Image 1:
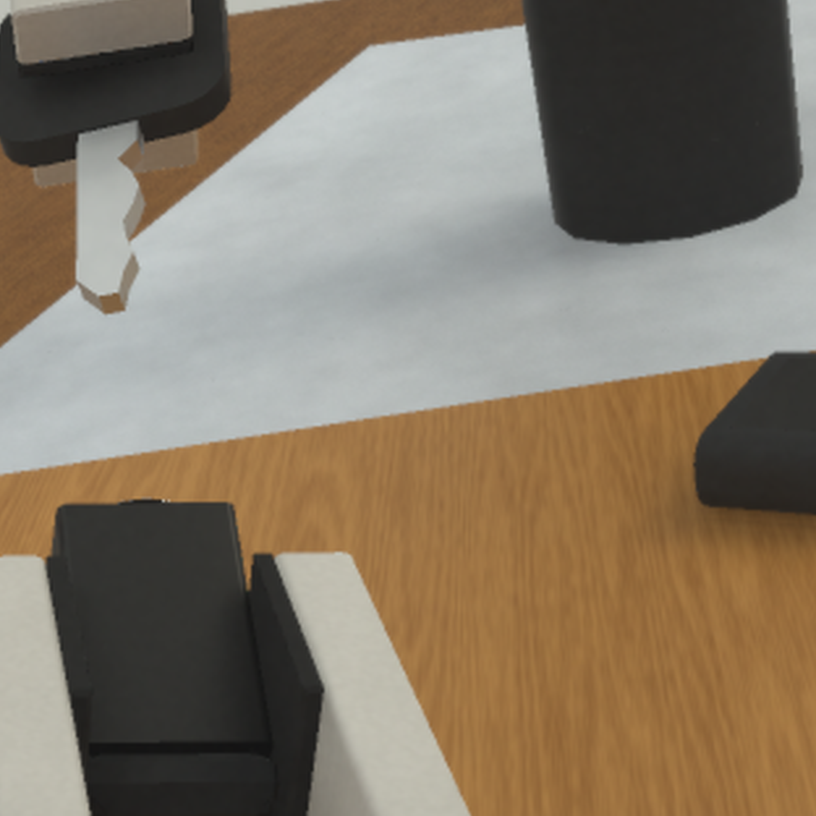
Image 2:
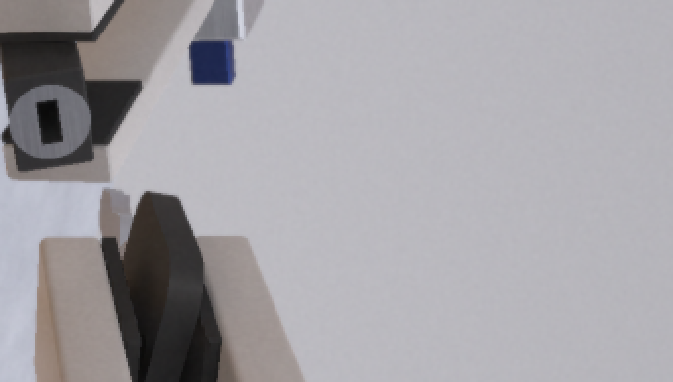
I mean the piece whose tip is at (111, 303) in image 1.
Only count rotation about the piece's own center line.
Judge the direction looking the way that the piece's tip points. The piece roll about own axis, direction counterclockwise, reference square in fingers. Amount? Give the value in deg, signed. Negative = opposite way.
-10
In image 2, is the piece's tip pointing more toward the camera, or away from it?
away
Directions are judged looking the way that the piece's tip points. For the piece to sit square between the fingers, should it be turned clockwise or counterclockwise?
counterclockwise
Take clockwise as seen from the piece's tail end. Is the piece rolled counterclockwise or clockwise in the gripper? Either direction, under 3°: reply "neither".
clockwise
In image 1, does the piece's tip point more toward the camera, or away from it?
toward
